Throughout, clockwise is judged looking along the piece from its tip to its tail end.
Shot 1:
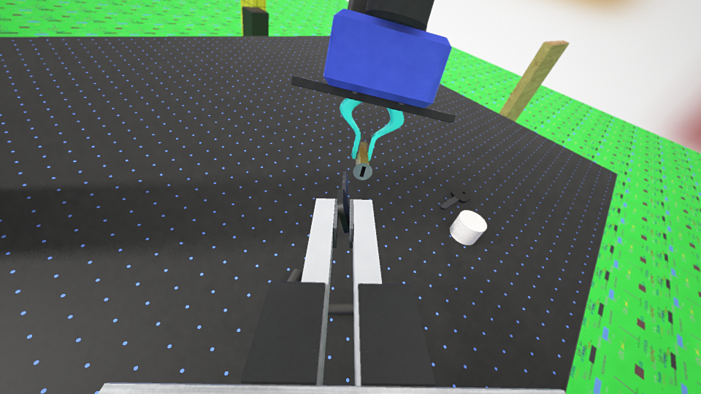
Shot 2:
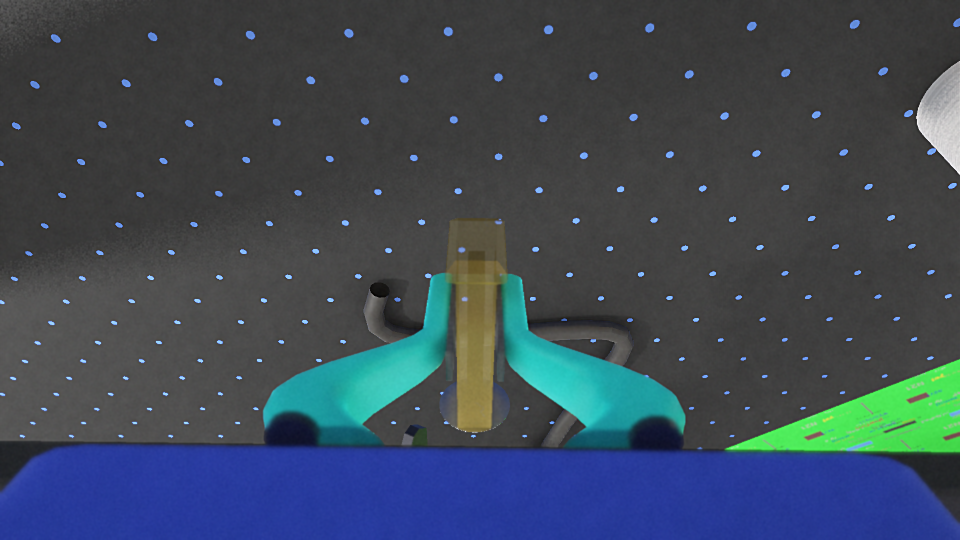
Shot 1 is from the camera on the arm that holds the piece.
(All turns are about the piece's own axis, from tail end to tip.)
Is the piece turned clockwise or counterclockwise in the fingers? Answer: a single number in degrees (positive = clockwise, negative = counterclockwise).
14.1

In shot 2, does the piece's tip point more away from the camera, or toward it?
toward
